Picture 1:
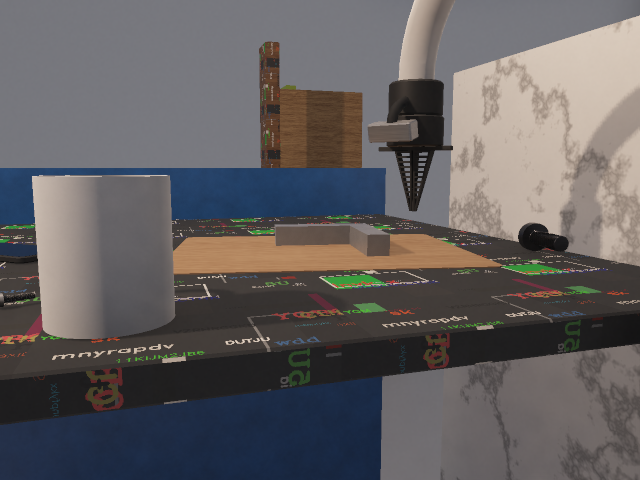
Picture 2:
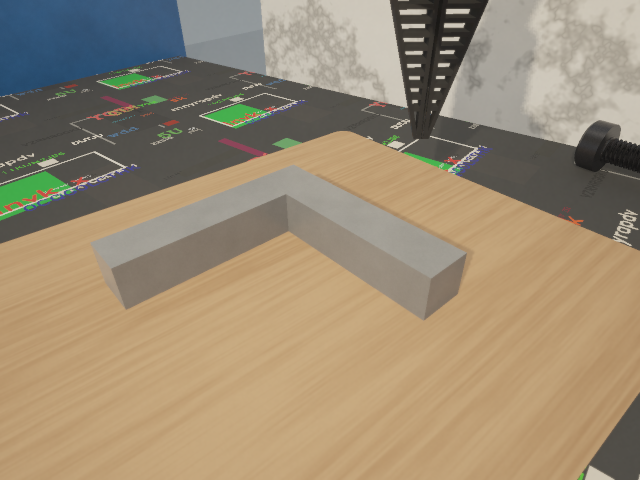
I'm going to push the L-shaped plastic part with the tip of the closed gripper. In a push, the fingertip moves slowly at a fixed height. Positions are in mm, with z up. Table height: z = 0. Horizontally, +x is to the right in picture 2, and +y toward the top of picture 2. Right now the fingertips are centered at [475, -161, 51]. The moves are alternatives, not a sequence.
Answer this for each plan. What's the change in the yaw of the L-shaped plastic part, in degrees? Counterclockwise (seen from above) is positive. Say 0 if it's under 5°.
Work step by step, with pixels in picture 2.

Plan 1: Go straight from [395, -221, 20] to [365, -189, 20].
Center of mass: [283, 232]
Path: [293, 231] to [248, 202]
The line of the push goes through the center of mass.
That leaves almost no lever to turn it.
Answer: 0

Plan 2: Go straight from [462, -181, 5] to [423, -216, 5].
Center of mass: [283, 232]
Path: [398, 214] to [341, 246]
Looking along the push, its line passes 24 mm left of the center of mass.
Pushing on the left turns it clockwise.
Answer: -10
